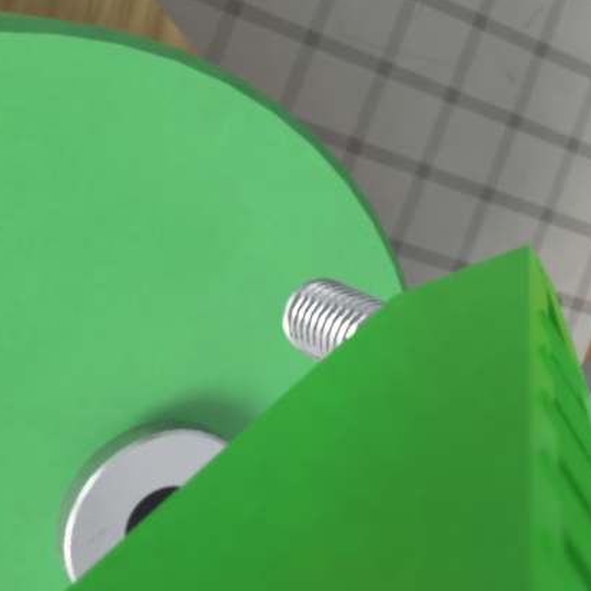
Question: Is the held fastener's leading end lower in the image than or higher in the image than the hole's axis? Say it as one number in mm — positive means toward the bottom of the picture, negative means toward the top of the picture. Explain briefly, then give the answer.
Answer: Tip at (317, 314), hole at (165, 526)
Gap along the axis ≈ 13.0 mm
Pushed straight in, it lands at (267, 286)
Its miss has a component of 215.8 px toward the top of the picture
Scale that way ≈ 8.89 px/mm
Offset = 215.8 / 8.89 = 24.3 mm
So: -24.3

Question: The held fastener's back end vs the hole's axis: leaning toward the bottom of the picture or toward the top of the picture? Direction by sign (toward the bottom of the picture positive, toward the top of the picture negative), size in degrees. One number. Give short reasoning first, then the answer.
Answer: Tip at (317, 314)
10 mm back along its center line: (360, 336)
If it were straight, that would be at (362, 339)
The difference has a component of 3.1 px toward the top of the picture
At about 10.21 px/mm, that's 3.1 / 10.21 = 0.3 mm
Its back end leans asin(0.3 / 10) = 2° that way, so its tip points toward the bottom of the picture
So: -2

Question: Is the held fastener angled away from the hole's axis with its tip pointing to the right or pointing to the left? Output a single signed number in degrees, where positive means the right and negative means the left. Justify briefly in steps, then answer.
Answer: Tip at (317, 314)
10 mm back along its center line: (360, 336)
If it were straight, that would be at (362, 339)
The difference has a component of 1.8 px to the left
At about 9.62 px/mm, that's 1.8 / 9.62 = 0.2 mm
Its back end leans asin(0.2 / 10) = 1° that way, so its tip points to the right
So: 1

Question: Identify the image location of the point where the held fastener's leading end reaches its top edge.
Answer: (316, 277)

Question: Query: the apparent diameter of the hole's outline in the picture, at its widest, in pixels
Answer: 89

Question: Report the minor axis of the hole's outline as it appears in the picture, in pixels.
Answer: 70

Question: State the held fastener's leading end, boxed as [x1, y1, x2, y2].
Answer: [282, 277, 351, 351]

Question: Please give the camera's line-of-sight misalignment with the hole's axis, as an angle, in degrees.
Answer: 30
